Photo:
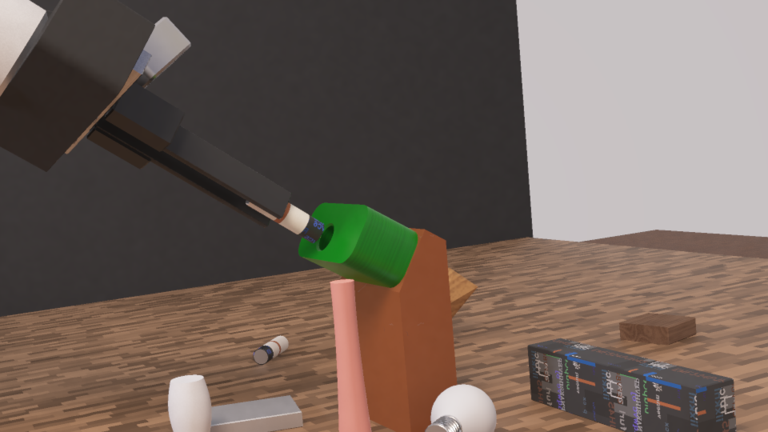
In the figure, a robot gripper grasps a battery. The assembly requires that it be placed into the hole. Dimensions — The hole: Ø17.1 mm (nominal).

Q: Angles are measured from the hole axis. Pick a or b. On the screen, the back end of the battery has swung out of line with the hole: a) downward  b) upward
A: b
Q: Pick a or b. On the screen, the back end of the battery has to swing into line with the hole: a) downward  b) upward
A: a
